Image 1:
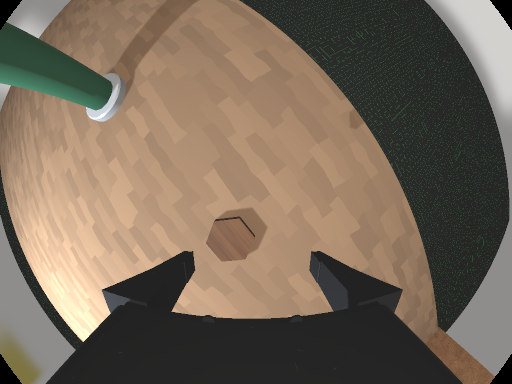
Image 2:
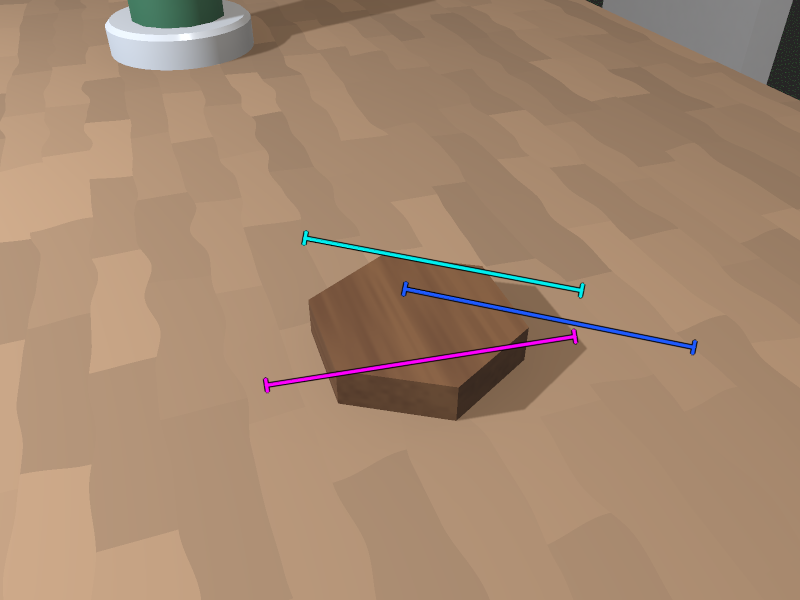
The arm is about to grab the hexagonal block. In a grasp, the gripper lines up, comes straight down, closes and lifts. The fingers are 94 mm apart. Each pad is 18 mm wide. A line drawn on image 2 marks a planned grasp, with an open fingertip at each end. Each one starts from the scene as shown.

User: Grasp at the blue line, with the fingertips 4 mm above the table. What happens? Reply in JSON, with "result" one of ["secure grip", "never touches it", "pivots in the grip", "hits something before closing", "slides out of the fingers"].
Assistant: {"result": "hits something before closing"}

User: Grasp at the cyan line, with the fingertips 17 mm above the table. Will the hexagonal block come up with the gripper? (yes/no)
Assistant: no
